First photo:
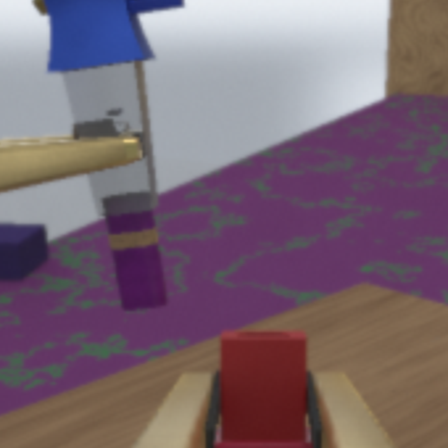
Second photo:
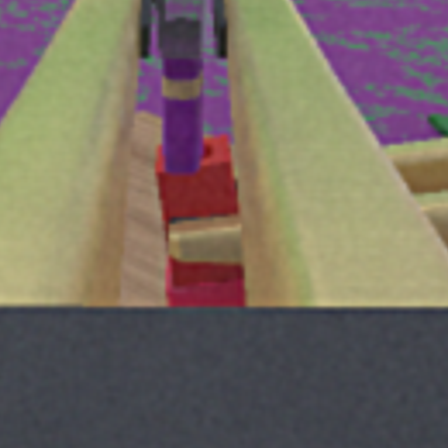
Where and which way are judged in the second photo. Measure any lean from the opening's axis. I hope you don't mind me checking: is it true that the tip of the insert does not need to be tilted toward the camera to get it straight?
No

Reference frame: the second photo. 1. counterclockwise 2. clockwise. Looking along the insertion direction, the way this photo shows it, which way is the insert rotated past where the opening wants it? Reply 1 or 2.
2

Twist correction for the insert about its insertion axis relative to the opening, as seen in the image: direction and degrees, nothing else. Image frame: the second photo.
counterclockwise 6.4°

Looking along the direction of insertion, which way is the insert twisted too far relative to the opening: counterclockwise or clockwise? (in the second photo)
clockwise

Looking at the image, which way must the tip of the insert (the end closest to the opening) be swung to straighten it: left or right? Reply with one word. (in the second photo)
right

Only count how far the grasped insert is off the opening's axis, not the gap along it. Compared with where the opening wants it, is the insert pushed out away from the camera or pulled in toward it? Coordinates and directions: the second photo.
Pulled in

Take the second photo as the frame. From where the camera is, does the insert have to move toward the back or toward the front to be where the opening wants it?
back

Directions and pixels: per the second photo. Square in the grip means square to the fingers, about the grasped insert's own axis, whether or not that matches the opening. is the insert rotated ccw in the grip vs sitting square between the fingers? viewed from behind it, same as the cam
no

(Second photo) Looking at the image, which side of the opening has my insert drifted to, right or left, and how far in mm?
Left, 2 mm

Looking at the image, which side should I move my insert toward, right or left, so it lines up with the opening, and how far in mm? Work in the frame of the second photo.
Right, 2 mm

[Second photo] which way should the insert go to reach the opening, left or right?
right
